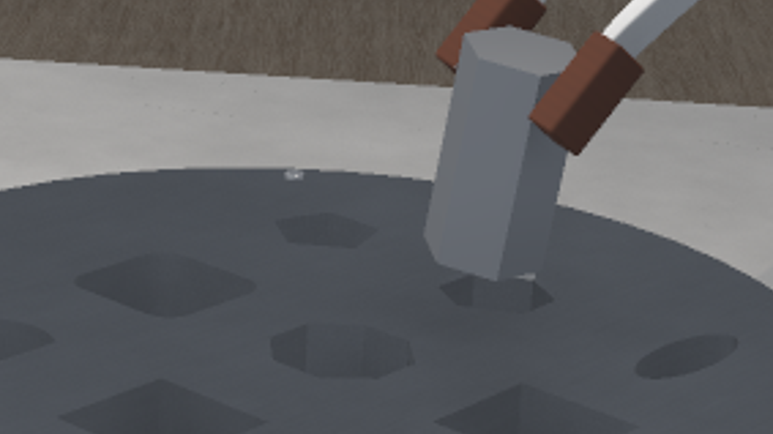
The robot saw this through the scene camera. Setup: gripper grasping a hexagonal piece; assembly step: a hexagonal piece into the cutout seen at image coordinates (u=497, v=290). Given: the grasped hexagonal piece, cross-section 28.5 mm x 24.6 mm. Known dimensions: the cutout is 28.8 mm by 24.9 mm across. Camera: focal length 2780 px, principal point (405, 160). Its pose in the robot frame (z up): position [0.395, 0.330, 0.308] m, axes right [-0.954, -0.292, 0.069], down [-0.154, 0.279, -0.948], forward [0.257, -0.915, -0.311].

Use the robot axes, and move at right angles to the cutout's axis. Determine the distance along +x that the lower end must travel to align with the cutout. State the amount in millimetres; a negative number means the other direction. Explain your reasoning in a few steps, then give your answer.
Move right ≈ 4.3 mm, along [-0.97, -0.24, 0.00]
Move farther from the camera ≈ 26.8 mm, along [0.24, -0.97, 0.00]
x: 4.3 × -0.97 + 26.8 × 0.24 = 2.3 mm
=> 2.3
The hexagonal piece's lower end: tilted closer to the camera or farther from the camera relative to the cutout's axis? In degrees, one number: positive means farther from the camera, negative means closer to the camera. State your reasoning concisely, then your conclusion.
If it were straight, the hexagonal piece would be seen about 70° from end-on
It's seen about 66° from end-on
Its rear end leans 70 - 66 = 4° closer to the camera, so its lower end points farther from the camera
=> 4
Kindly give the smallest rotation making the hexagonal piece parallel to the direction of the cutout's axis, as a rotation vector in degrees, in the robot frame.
[3, 7, 0]
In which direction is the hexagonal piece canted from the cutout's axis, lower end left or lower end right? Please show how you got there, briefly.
Lower end at (482, 252)
50 mm back along its center line: (524, 50)
If it were straight, that would be at (499, 41)
The difference has a component of 25.7 px right
At about 4.53 px/mm, that's 25.7 / 4.53 = 5.7 mm
Its rear end leans asin(5.7 / 50) = 7° that way, so its lower end points left
=> left
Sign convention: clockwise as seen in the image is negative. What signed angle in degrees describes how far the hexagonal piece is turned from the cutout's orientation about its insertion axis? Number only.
-8
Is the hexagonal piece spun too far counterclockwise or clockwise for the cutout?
Clockwise
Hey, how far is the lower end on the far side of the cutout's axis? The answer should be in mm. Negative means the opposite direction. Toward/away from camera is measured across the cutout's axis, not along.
-26.8
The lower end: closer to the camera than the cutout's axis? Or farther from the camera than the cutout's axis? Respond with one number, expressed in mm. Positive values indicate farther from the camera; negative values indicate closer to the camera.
-26.8
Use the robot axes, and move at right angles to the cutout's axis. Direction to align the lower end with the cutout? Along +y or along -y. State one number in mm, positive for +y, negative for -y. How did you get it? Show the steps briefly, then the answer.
Move right ≈ 4.3 mm, along [-0.97, -0.24, 0.00]
Move farther from the camera ≈ 26.8 mm, along [0.24, -0.97, 0.00]
y: 4.3 × -0.24 + 26.8 × -0.97 = -27.0 mm
=> -27.0
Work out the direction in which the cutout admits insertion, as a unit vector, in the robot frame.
[0.00, 0.00, -1.00]
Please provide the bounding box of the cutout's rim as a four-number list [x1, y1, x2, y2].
[440, 269, 554, 311]
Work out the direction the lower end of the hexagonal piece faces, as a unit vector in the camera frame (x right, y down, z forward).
[-0.18, 0.90, 0.39]
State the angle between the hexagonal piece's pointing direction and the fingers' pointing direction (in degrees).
36 deg
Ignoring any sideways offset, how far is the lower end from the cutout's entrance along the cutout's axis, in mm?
18.8 mm
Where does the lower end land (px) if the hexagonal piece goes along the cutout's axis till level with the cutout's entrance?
(475, 329)
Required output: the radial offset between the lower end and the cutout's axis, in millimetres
27.2 mm
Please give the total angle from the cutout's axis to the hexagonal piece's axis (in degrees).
8 deg
